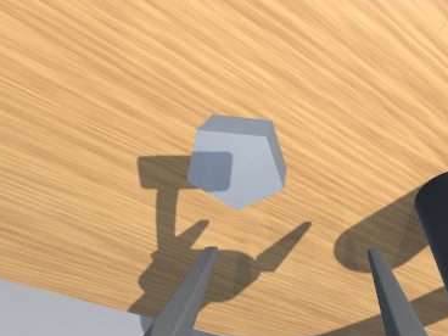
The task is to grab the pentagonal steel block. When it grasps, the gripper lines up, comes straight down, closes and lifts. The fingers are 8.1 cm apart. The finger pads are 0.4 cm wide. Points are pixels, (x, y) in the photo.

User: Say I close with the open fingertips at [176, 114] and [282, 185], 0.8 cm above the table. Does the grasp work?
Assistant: Yes.
